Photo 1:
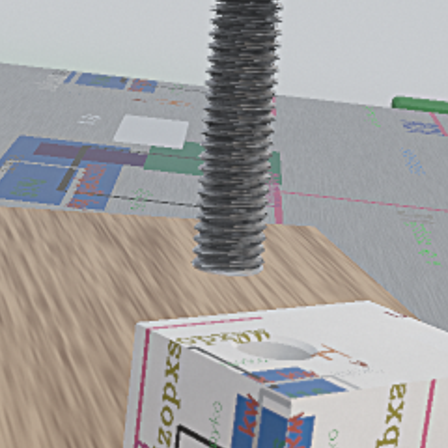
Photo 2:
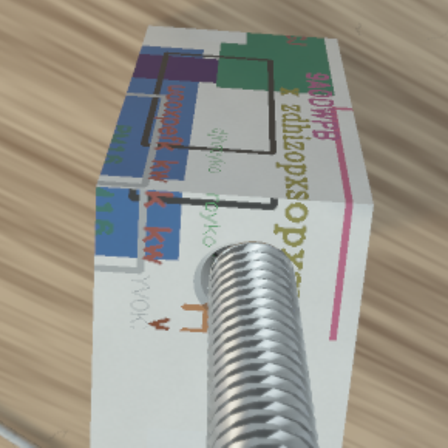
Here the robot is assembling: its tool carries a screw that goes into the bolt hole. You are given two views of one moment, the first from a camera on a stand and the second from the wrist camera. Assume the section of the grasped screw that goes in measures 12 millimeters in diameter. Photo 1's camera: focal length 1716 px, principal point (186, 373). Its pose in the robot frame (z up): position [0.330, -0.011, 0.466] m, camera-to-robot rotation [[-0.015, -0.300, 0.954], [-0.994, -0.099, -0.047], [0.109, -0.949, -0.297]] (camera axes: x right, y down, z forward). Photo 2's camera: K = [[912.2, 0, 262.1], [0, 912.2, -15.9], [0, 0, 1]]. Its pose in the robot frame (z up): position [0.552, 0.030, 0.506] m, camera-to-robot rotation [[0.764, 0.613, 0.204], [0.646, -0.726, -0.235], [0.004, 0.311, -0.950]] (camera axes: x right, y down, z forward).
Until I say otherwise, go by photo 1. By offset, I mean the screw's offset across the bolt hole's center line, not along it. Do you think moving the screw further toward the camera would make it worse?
Yes
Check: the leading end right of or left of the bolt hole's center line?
Left
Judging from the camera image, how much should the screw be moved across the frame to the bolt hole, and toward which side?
9.3 mm toward the right
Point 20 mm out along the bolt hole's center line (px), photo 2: (238, 375)
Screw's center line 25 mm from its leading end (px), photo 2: (260, 413)
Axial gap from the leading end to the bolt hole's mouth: 14.1 mm
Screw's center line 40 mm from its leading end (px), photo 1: (246, 17)
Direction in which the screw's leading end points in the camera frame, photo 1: [-0.07, 0.96, 0.27]
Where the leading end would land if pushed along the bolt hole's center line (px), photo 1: (217, 351)
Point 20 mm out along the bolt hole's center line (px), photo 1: (289, 231)
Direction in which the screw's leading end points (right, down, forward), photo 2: [-0.05, -0.30, 0.95]
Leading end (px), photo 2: (251, 276)
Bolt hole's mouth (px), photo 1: (274, 347)
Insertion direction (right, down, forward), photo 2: [0.00, -0.31, 0.95]
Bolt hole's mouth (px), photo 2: (241, 283)
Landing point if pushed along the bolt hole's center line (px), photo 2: (252, 218)
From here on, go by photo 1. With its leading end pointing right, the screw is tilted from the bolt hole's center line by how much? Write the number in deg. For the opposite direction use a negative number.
2
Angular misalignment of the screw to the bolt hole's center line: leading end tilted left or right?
Right
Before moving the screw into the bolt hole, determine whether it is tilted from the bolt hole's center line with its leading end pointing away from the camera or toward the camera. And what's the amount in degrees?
Toward, 1°
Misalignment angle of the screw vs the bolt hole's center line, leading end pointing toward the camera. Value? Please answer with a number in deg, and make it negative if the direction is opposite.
1
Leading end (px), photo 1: (227, 268)
